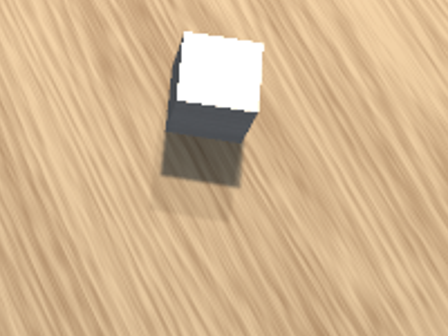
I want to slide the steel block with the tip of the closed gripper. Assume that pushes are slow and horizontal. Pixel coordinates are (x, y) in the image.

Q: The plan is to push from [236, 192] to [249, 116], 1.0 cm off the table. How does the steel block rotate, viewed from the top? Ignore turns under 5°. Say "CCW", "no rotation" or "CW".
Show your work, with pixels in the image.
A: In the image, it goes mostly up.
The center of mass is at [213, 88].
The push's line passes right of the center of mass.
Pushing up, right of the center of mass, turns it counterclockwise.
Answer: CCW
